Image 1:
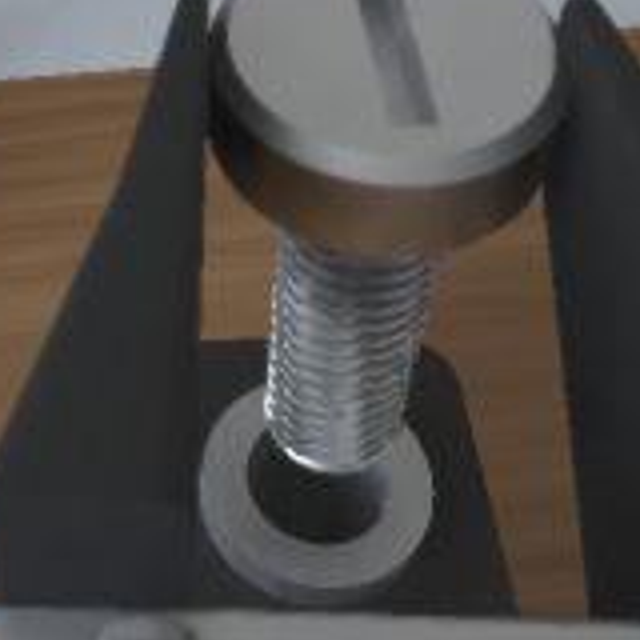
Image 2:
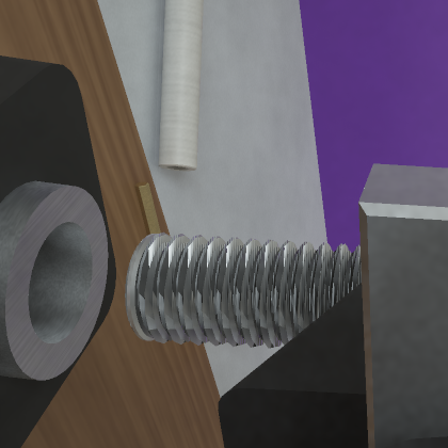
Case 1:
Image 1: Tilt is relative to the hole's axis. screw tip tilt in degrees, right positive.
5
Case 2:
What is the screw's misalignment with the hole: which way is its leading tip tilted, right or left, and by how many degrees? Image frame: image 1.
Right, 5 degrees
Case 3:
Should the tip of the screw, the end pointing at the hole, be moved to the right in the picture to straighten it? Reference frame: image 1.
No
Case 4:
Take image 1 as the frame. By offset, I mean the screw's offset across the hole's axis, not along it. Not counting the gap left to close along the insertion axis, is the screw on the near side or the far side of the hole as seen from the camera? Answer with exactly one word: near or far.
far
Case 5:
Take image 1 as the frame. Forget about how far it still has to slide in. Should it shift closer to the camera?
Yes
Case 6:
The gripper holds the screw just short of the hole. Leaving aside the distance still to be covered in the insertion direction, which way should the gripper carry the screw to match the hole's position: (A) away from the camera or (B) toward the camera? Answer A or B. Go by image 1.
B
